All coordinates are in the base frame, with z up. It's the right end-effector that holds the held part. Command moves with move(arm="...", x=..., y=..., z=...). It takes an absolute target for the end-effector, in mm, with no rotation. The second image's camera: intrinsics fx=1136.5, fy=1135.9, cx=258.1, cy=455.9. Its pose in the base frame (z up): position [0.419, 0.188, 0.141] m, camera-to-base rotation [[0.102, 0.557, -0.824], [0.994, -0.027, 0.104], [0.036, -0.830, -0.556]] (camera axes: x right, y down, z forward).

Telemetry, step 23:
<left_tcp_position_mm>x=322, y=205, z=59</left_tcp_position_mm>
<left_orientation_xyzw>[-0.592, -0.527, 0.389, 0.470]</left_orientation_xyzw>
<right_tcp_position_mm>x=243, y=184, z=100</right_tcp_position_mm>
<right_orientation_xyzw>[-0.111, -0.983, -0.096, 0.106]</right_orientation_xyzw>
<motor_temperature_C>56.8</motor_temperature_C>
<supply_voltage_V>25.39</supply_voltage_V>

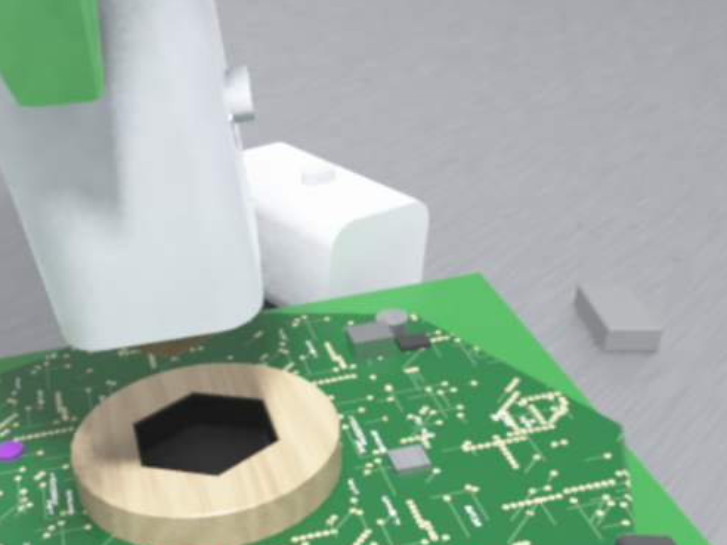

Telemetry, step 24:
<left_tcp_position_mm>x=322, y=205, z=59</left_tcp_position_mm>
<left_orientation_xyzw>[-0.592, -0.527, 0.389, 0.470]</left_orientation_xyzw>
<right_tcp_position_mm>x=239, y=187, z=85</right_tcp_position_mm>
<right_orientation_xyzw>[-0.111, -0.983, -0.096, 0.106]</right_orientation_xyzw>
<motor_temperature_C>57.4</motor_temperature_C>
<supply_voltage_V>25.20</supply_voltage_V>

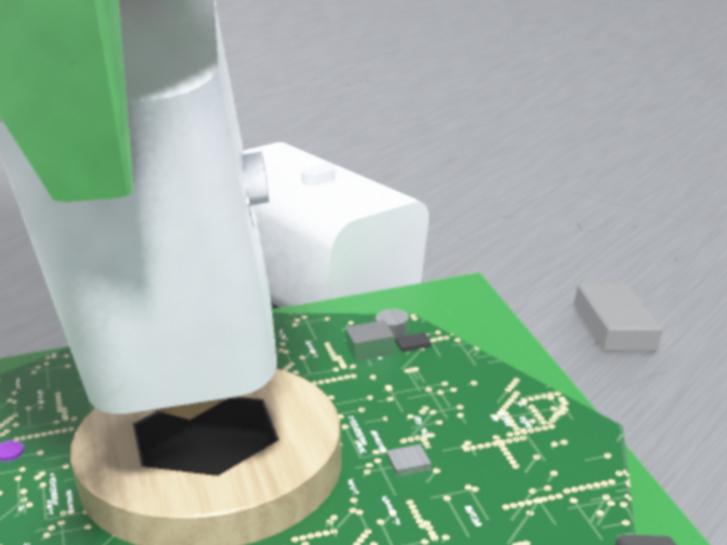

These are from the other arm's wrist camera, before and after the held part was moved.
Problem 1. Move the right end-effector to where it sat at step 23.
move(arm="right", x=243, y=184, z=100)

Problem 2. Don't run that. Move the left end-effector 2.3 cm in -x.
move(arm="left", x=299, y=205, z=59)

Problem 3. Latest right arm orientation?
[-0.111, -0.983, -0.096, 0.106]
